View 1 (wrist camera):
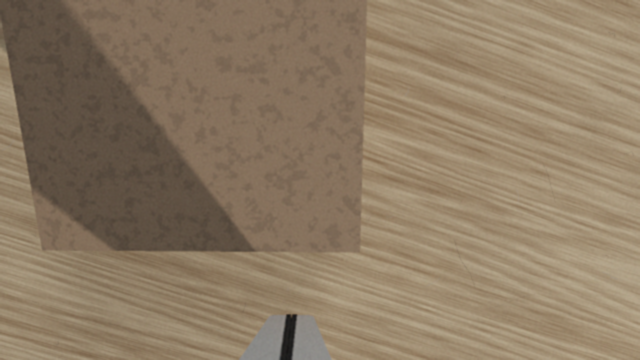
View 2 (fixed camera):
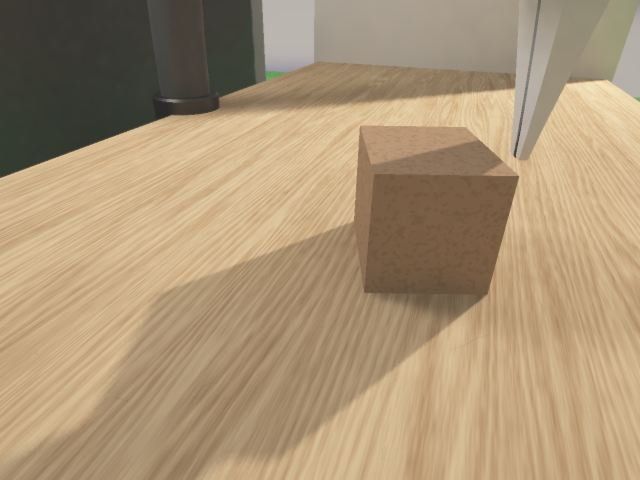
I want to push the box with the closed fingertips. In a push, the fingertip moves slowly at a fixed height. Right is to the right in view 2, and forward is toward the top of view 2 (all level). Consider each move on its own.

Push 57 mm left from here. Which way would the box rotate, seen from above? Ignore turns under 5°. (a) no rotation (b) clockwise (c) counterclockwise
c

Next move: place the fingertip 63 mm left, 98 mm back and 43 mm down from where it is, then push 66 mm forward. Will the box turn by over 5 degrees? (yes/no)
no

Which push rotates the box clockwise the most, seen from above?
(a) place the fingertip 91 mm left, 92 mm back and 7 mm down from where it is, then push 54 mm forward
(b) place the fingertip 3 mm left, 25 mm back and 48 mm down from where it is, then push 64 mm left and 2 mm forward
(a)

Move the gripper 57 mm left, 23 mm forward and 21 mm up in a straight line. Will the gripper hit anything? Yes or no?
Yes
